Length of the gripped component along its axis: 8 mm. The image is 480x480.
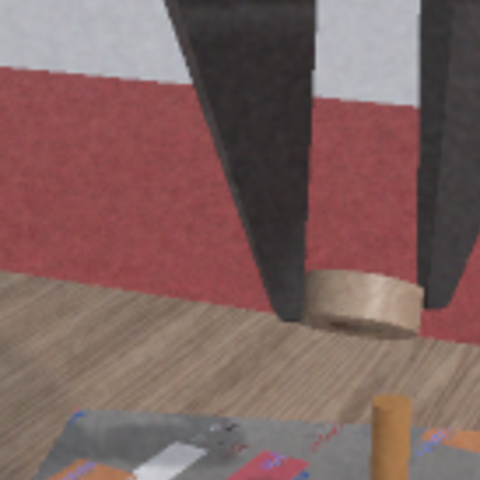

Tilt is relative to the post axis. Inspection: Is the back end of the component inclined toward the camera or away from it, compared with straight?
The back end is inclined 29.9° away from the camera.

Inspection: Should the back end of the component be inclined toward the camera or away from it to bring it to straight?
The back end should be inclined 29.9° toward the camera.

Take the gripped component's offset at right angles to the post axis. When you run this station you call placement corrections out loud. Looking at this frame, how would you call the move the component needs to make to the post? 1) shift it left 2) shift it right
2

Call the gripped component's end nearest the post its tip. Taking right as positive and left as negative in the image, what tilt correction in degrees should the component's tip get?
5.1°
